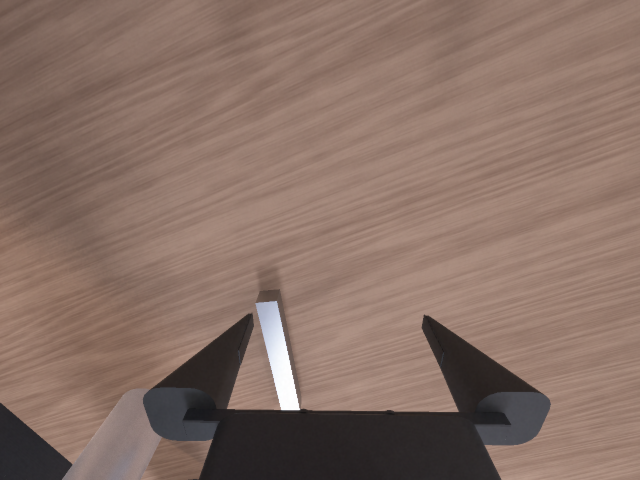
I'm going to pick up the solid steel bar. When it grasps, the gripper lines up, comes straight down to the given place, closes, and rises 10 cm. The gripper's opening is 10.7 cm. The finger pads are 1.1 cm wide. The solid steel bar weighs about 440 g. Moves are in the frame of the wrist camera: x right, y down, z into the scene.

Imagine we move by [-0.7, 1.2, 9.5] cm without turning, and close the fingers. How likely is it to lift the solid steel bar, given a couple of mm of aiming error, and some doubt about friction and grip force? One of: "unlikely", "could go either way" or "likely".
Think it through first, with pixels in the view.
Open fingertips: [269, 304] and [380, 305]
Their height above the table: 0.3 cm
Way in: a finger hits the solid steel bar at [265, 310].
Answer: unlikely

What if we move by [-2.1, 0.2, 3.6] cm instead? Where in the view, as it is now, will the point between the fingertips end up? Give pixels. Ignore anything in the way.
[307, 309]

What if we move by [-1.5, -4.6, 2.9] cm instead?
[315, 246]

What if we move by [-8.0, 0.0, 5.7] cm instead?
[237, 301]

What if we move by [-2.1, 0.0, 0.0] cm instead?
[304, 320]

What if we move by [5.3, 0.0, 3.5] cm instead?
[404, 307]

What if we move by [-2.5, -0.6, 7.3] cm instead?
[304, 290]

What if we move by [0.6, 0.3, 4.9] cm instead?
[341, 307]

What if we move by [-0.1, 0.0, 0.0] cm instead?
[335, 320]
